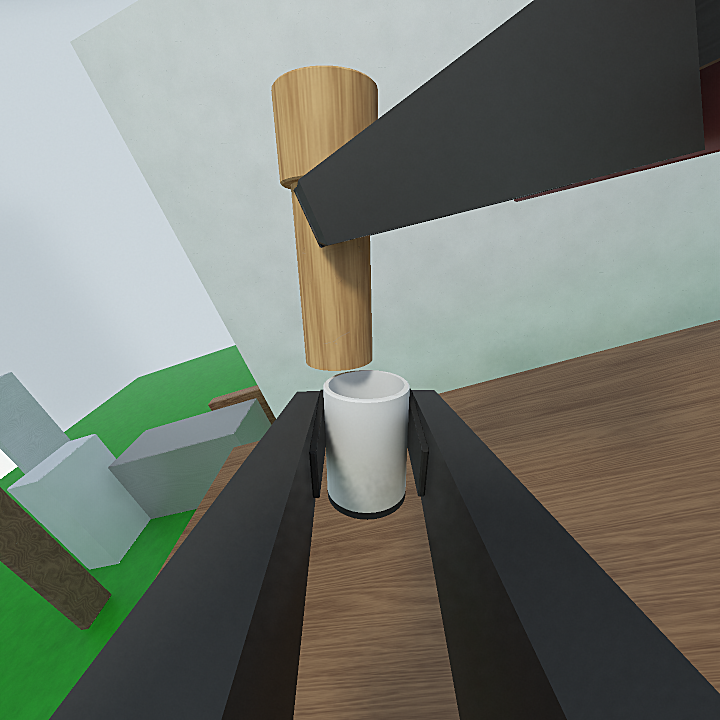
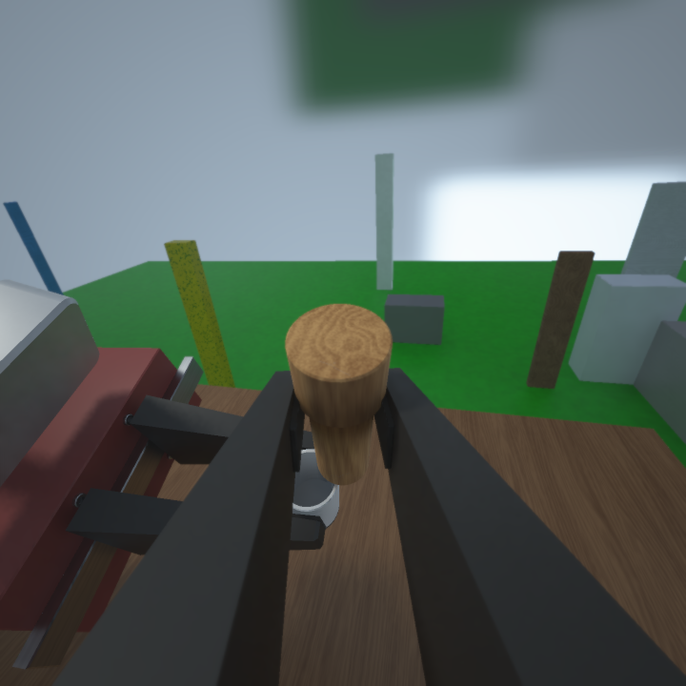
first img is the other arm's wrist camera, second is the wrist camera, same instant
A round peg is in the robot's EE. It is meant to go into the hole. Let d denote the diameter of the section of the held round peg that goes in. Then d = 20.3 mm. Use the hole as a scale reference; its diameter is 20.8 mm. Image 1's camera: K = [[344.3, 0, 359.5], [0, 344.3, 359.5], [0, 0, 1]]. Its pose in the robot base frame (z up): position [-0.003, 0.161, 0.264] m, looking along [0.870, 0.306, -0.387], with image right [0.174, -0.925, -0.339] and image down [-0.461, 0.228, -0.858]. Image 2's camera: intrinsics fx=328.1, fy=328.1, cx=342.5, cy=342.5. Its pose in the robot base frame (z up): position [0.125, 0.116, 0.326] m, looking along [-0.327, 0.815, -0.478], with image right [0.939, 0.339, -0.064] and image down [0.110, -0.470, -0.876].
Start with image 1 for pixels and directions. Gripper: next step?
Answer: Move the round peg 7.6 mm right and 12.5 mm toward the camera. Then push it straight in.
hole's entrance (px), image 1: (366, 383)
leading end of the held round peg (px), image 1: (339, 359)
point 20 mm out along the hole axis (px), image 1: (366, 310)
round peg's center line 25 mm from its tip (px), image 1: (335, 275)
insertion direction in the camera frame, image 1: [0.01, 0.95, 0.30]
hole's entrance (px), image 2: (308, 478)
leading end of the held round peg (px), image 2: (342, 458)
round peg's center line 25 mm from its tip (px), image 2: (341, 427)
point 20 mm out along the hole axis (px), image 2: (304, 457)
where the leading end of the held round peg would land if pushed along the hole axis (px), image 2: (342, 461)
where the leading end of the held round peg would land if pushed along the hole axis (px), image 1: (339, 369)
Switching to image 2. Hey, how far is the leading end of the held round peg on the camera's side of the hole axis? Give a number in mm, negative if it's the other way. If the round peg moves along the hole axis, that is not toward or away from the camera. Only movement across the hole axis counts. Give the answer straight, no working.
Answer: -4.6
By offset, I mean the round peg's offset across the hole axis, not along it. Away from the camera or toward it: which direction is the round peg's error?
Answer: Away from the camera.
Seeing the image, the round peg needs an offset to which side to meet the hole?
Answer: The left
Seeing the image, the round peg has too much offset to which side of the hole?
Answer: The right
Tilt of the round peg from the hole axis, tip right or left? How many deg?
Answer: right, 0.9 degrees
